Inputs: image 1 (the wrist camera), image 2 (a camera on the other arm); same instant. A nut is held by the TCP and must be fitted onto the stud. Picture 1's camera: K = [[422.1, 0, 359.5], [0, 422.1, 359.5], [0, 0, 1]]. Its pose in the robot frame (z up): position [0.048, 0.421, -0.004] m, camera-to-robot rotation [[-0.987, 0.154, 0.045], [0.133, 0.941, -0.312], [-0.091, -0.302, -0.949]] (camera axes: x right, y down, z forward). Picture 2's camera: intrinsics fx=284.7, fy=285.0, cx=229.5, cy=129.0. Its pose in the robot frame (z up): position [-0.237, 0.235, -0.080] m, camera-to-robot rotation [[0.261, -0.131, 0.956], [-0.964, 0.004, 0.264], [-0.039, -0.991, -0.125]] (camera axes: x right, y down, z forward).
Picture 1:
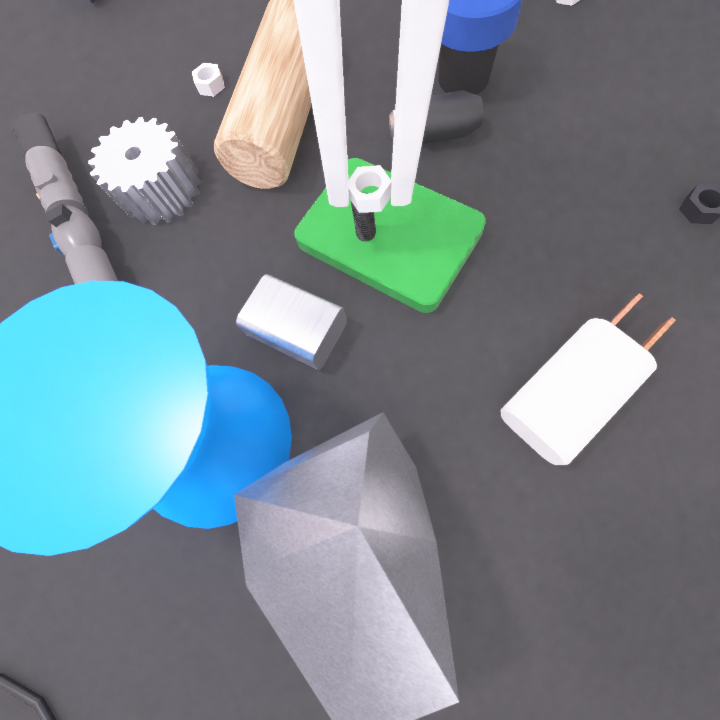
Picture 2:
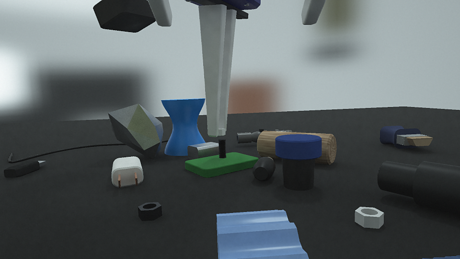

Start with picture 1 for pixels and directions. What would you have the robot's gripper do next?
Swing the nut's top 2.4 degrees right, pivoting on its leading end. Move the nut 3 mm left and 3 mm farther from the camera. Then push it straight on.
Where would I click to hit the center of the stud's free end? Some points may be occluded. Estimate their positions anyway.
(361, 201)
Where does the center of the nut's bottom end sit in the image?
(370, 196)
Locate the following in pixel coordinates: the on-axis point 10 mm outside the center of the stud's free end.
(359, 180)
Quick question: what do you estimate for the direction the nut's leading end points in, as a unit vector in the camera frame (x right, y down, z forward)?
[0.13, 0.30, 0.95]
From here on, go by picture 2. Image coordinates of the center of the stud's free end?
(221, 139)
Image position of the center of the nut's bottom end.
(218, 135)
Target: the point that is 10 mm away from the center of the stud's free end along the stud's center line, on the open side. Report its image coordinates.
(221, 129)
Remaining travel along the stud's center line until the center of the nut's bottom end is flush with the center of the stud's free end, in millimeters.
5 mm
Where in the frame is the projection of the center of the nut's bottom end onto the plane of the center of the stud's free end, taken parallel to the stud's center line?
(218, 139)
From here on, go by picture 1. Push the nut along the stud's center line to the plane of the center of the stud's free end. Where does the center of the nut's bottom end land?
(371, 205)
